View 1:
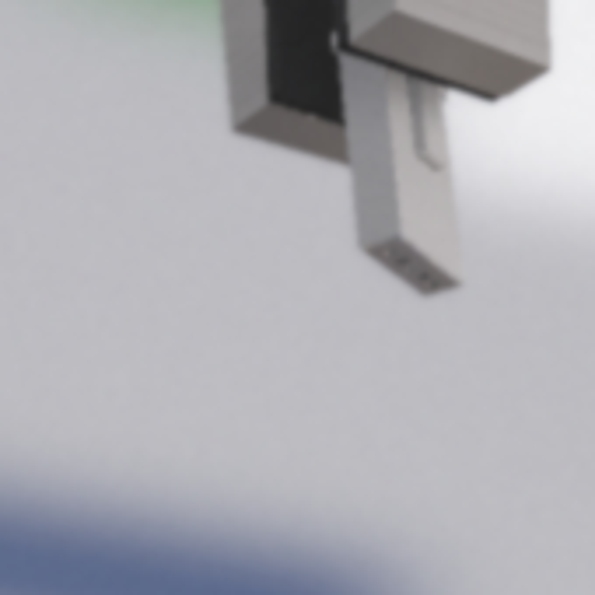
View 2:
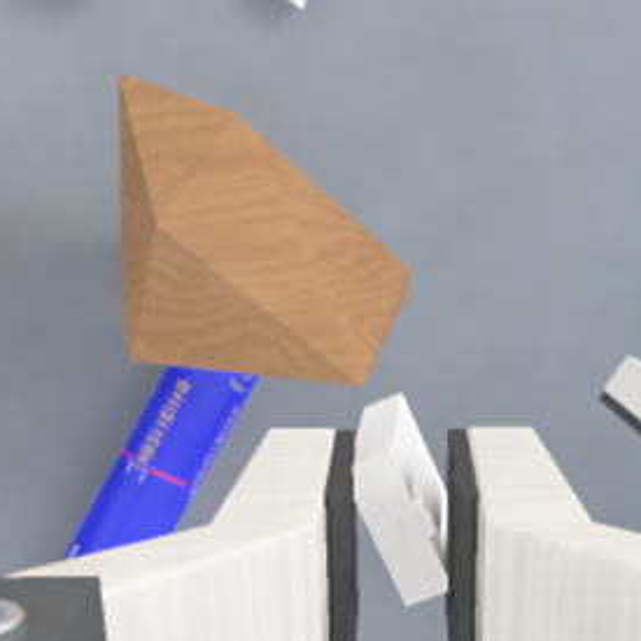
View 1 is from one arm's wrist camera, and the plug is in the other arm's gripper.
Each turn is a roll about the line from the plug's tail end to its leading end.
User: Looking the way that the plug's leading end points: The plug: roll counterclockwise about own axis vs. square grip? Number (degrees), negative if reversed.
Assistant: 23
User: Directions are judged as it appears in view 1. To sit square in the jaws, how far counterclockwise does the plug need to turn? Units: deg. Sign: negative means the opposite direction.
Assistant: 23
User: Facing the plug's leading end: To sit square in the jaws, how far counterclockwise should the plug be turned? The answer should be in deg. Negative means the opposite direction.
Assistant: 23
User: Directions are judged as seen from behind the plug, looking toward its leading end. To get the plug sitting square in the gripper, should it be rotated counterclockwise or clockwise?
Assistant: clockwise
